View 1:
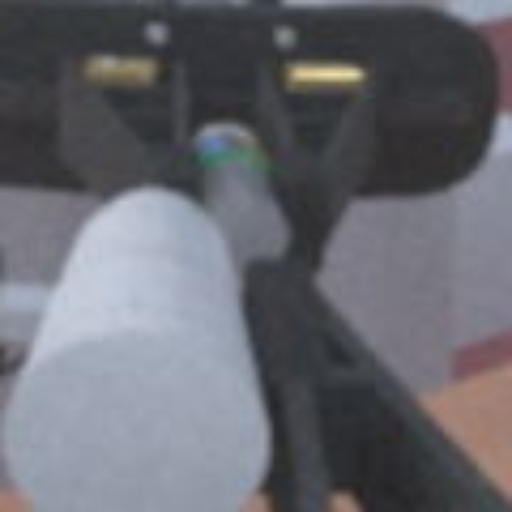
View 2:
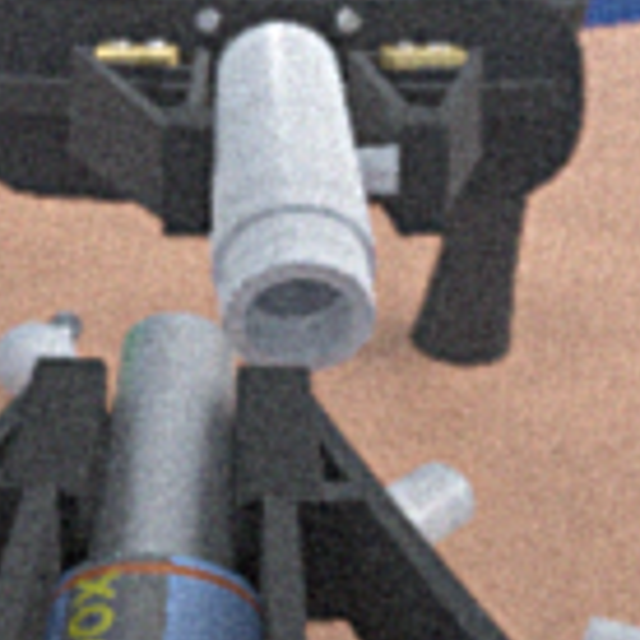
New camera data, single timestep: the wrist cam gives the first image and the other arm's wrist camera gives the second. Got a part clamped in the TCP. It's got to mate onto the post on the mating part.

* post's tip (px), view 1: [245, 238]
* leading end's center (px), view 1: [152, 247]
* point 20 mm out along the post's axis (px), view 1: [255, 270]
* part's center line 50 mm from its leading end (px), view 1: [143, 358]
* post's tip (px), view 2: [176, 354]
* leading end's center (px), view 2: [298, 321]
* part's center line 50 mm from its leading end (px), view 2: [282, 136]
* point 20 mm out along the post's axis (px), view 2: [183, 261]
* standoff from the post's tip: 7.3 mm
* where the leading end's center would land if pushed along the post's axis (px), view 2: [301, 357]
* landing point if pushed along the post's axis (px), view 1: [153, 236]
